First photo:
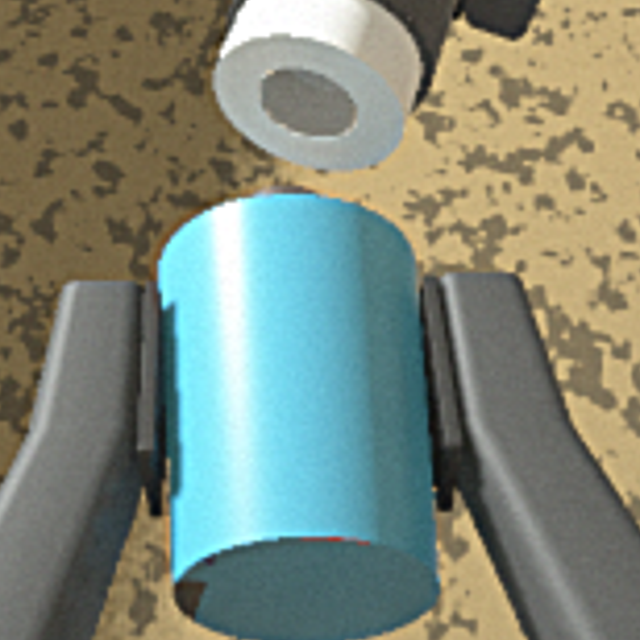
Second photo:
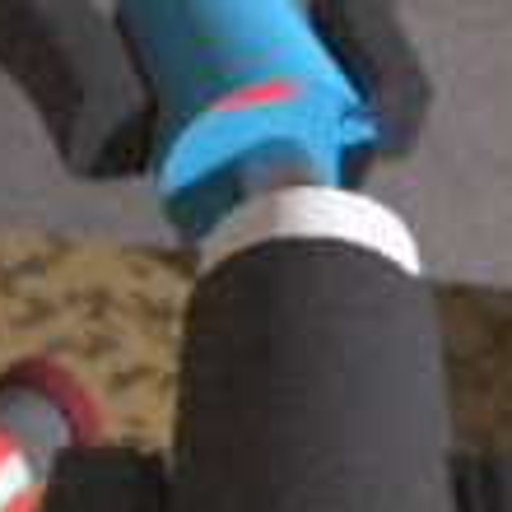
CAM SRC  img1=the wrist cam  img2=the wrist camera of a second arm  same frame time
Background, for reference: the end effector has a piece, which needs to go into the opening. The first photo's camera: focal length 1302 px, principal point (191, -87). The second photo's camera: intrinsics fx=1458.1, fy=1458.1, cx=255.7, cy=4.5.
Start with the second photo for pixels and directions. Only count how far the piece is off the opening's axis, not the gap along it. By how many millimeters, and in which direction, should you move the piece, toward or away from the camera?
3.1 mm toward the camera

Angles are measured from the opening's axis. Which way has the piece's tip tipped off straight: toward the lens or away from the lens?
Away from the lens, by 4.0°.

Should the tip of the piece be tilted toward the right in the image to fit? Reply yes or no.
no

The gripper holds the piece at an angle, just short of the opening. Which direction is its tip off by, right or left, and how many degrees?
Right, 19.2 degrees

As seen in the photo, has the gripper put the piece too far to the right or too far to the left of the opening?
It has put it too far to the left.
